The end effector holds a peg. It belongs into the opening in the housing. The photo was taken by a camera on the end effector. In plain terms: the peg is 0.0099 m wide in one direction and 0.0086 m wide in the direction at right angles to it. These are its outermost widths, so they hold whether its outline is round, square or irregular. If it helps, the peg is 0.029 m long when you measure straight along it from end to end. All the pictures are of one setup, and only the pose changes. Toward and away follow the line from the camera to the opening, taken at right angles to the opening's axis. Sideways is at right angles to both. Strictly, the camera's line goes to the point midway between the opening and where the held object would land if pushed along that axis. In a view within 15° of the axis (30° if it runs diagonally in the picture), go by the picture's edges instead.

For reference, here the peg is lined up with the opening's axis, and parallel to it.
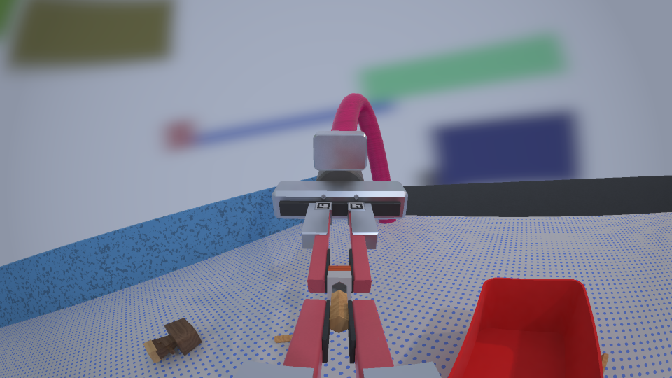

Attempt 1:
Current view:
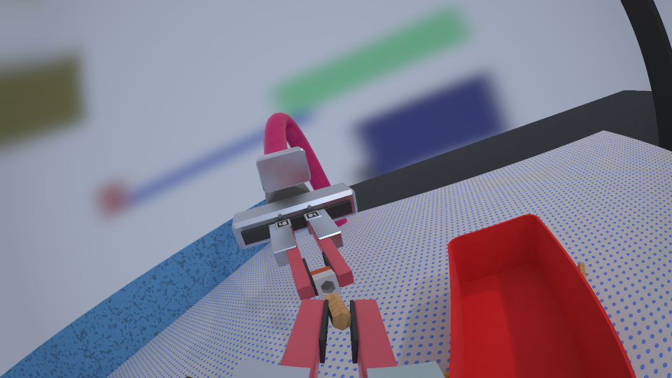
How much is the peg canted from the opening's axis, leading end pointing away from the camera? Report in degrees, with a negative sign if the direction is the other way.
3
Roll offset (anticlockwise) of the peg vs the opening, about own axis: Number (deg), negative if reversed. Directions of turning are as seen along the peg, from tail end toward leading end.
-17
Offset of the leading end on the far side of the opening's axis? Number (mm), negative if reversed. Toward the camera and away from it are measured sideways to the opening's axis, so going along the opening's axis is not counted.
-2
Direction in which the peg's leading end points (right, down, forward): [-0.17, 0.11, 0.98]

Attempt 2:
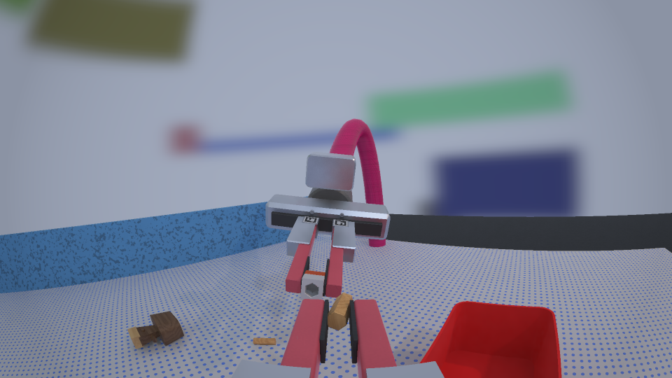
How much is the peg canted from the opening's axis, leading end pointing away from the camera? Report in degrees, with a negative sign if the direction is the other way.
0
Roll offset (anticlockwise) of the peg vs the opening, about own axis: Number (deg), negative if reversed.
17
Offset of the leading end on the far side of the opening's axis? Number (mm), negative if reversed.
-7
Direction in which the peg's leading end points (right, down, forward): [0.17, 0.11, 0.98]
